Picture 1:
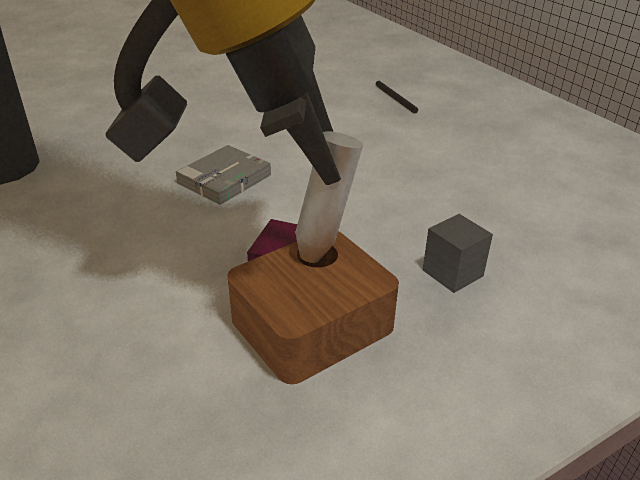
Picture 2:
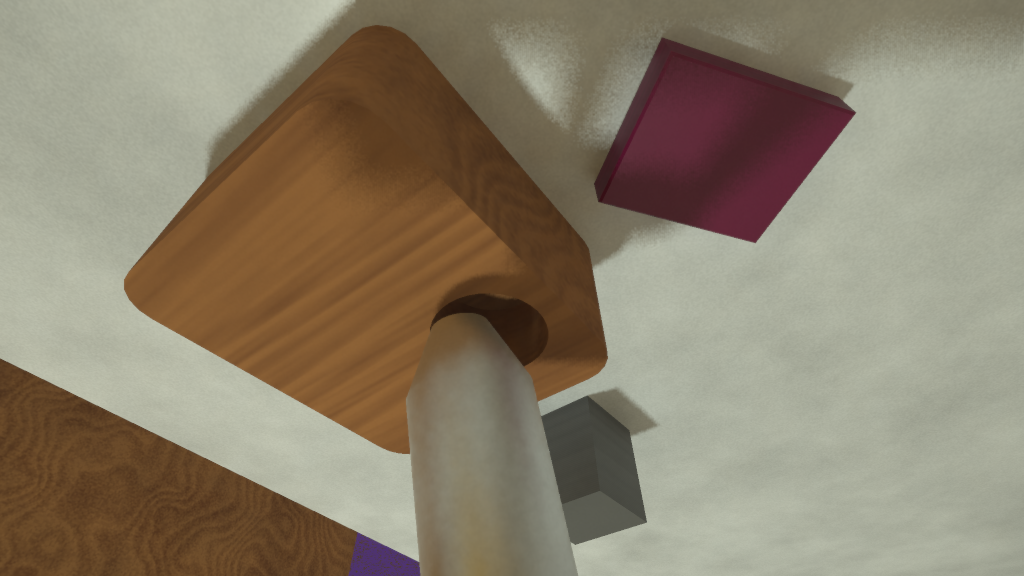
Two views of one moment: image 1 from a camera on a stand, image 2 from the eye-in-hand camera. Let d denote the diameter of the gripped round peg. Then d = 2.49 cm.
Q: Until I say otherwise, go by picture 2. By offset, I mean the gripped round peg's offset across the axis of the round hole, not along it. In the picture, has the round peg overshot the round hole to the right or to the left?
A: It has overshot to the left.

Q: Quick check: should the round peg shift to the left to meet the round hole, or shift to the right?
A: It should shift to the right.

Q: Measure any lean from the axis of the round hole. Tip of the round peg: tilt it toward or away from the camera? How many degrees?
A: Away, 12°

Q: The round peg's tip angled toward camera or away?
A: toward

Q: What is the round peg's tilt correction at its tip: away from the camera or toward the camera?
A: The tip needs 12° away from the camera.

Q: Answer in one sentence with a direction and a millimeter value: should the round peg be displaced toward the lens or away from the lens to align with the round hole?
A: It should be displaced 4.0 mm away from the lens.

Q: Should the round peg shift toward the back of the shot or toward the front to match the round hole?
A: Toward the back

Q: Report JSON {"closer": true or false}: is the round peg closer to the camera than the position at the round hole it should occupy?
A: {"closer": true}

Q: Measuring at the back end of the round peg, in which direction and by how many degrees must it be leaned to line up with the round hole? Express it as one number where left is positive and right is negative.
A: +12°
